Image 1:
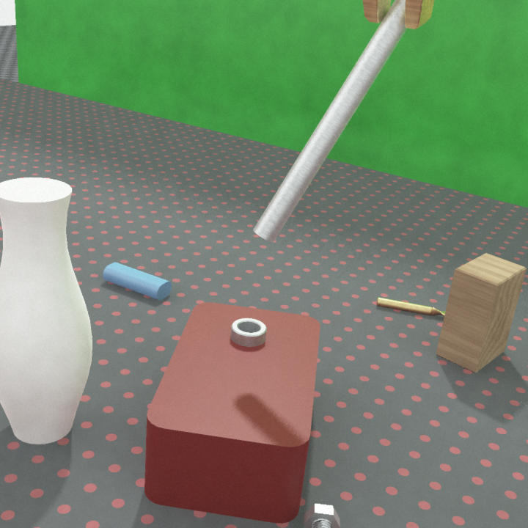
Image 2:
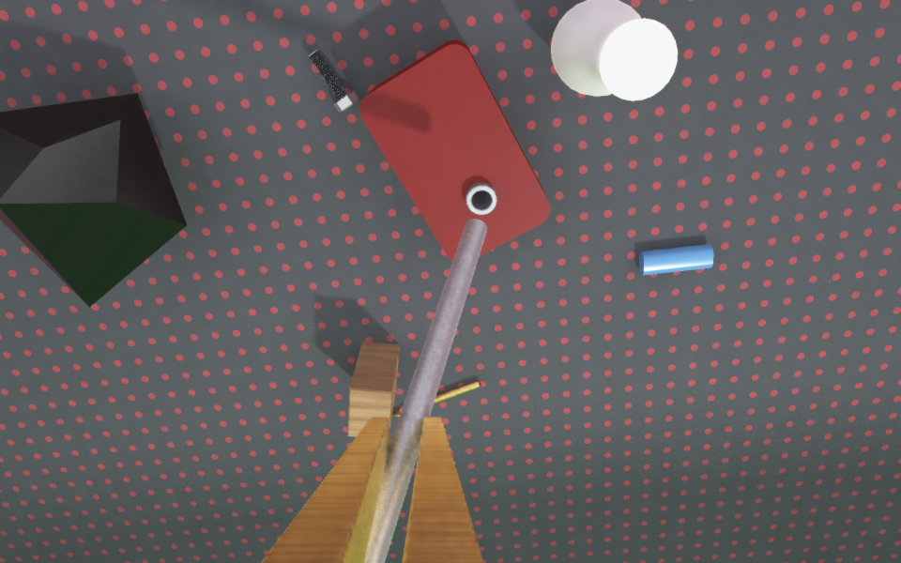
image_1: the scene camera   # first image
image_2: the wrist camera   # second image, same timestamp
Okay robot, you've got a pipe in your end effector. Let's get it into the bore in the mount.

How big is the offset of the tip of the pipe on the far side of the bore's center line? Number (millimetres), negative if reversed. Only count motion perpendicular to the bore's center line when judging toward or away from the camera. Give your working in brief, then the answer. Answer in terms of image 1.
Image 1: tip at (263, 236), bore at (249, 326)
Image 2: tip at (476, 227), bore at (481, 200)
Let g be the gap along the axis, d the offset away from image 1's camera, and s the offset to the right in image 1
s ≈ 1.8 mm
In image 1 it looks 30.3 mm out along the axis: 0.87 g + 0.49 d = 30.3
In image 2 it looks 8.9 mm out along the axis: 0.3 g + 0.85 d + 0.42 s = 8.9
Solving: g = 36.7 mm, d = -3.4 mm
Answer: -3.4
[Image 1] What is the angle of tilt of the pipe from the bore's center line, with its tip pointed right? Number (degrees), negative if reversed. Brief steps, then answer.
Tip at (263, 236)
50 mm back along its center line: (344, 105)
If it were straight, that would be at (278, 85)
The difference has a component of 69.8 px right
At about 3.19 px/mm, that's 69.8 / 3.19 = 21.9 mm
Its tail end leans asin(21.9 / 50) = 26° that way, so its tip points left
Answer: -26
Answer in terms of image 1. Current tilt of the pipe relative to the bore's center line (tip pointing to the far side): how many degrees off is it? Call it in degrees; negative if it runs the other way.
-13
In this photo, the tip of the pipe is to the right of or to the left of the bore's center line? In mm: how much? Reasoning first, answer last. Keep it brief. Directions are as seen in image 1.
Tip at (263, 236), bore at (249, 326)
Gap along the axis ≈ 36.7 mm
Pushed straight in, it lands at (253, 331)
Its miss has a component of 4.9 px right
Scale that way ≈ 2.8 px/mm
Offset = 4.9 / 2.8 = 1.8 mm
Answer: 1.8 mm right
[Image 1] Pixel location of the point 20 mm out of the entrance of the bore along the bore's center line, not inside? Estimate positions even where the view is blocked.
(254, 276)
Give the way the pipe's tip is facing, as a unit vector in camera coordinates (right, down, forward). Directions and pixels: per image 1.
[-0.52, 0.83, 0.18]
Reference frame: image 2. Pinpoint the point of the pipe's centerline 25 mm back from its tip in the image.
(459, 279)
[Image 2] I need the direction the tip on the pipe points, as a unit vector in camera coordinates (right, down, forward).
[0.25, -0.74, 0.62]
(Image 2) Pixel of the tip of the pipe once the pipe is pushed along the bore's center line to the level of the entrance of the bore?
(473, 196)
